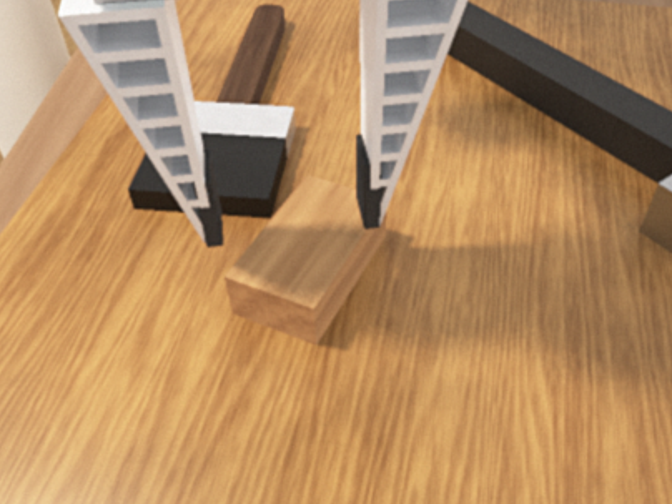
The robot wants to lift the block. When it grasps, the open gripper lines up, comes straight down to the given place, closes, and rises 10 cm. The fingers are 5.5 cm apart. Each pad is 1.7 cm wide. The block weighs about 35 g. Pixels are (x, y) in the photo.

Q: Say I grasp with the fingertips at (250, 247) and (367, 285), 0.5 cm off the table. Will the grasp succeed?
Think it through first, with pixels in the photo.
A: Way in: clear.
The fingers overlap it by 1.7 cm from their tips.
Width at the pads: 3.8 cm
Once gripped, the pads press on it head-on.
Weight: about 35 g
Center of mass: (311, 254), 0.2 cm horizontally from the middle of where it's gripped
The pads can hold that.
Answer: Yes
